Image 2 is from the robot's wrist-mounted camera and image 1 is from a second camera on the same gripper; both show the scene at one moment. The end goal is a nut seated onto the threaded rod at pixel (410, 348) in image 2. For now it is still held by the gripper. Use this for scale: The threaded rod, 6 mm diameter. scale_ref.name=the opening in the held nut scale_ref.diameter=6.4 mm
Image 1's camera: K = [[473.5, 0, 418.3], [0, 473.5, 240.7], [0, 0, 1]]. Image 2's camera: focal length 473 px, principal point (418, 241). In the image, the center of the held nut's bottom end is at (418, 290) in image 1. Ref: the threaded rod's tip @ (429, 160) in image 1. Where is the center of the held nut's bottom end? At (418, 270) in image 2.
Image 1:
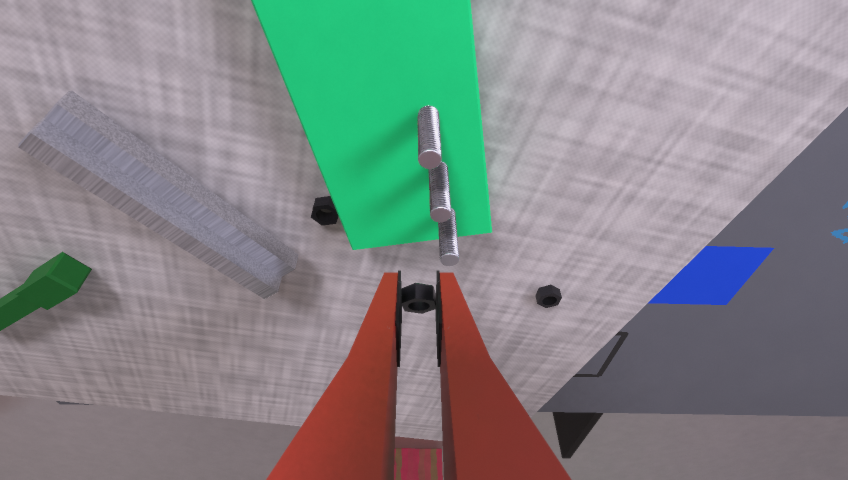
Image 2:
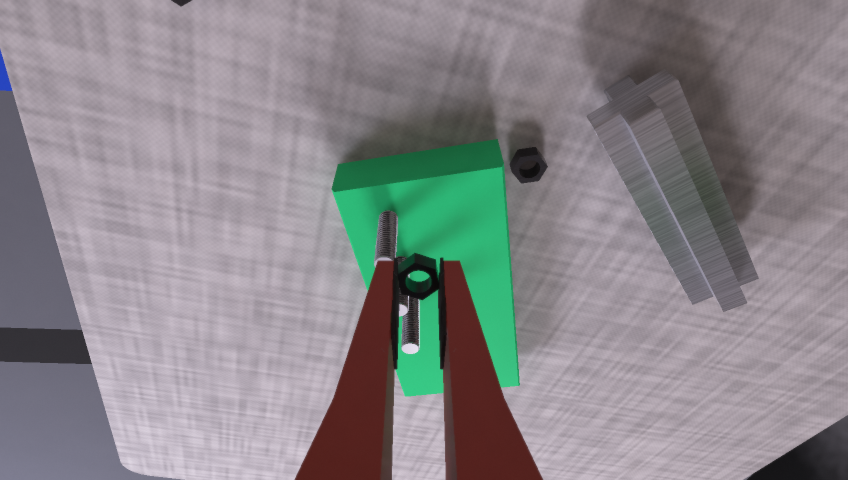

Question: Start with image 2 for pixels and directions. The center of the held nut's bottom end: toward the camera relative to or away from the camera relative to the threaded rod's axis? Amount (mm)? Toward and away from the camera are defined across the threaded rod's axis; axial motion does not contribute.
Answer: toward, 42.0 mm
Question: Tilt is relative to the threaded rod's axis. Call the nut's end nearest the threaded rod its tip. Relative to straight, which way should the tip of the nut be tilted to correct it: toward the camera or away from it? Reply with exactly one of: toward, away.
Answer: toward
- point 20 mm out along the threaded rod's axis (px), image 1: (431, 214)
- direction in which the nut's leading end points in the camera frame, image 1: [-0.01, -0.84, 0.54]
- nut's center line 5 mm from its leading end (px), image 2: (418, 281)
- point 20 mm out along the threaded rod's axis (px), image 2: (409, 405)
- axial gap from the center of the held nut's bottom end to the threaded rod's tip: 7.6 mm
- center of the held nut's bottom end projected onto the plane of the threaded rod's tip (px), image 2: (418, 251)
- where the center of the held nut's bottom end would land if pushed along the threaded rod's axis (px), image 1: (418, 271)
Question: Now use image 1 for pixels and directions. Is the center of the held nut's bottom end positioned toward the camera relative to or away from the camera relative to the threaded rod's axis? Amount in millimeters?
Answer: away, 41.9 mm
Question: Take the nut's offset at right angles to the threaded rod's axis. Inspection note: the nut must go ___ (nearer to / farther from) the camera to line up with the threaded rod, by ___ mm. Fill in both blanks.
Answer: Nearer to, 41.9 mm
